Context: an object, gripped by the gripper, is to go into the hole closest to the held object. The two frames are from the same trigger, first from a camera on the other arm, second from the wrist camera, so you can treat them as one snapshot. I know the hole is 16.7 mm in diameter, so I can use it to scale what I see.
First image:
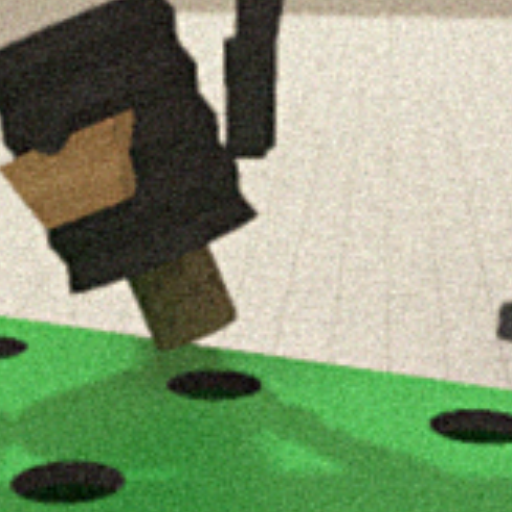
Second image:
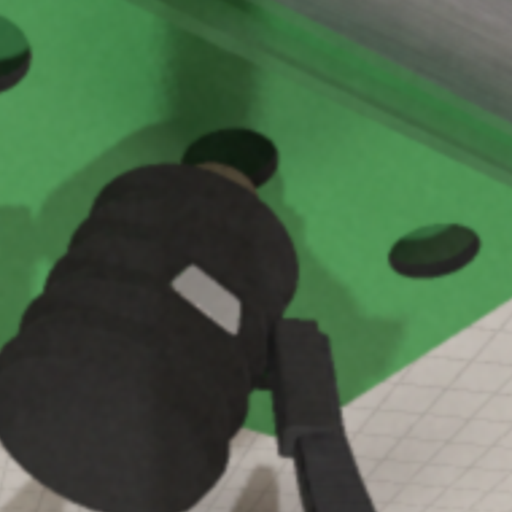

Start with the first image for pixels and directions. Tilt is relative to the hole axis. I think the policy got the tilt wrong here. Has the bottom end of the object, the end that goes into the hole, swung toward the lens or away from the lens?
toward

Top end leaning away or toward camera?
away

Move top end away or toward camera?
toward

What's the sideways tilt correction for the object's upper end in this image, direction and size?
Right, 22°

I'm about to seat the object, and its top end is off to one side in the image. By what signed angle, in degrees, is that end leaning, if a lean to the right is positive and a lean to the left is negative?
-22°

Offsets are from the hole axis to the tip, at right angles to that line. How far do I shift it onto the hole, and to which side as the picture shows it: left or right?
2.7 mm to the right
